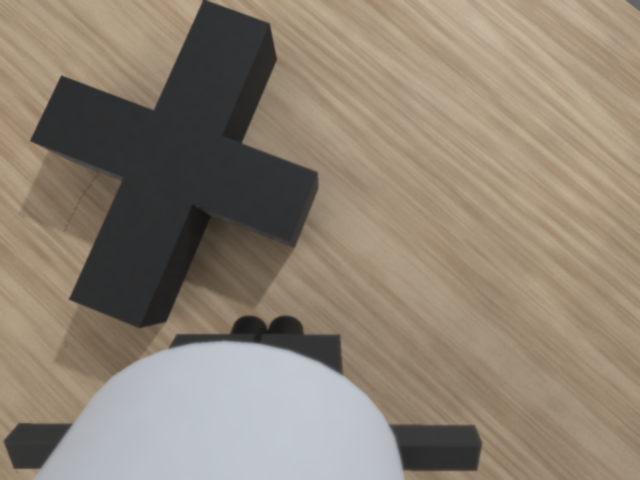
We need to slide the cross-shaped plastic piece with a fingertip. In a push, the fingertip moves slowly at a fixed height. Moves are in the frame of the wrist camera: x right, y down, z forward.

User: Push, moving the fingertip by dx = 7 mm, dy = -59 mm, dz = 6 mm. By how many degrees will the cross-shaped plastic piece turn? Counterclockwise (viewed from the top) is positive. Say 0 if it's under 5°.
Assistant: 31

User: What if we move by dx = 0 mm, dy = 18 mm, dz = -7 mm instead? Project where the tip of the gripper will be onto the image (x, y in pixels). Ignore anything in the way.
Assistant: (266, 395)
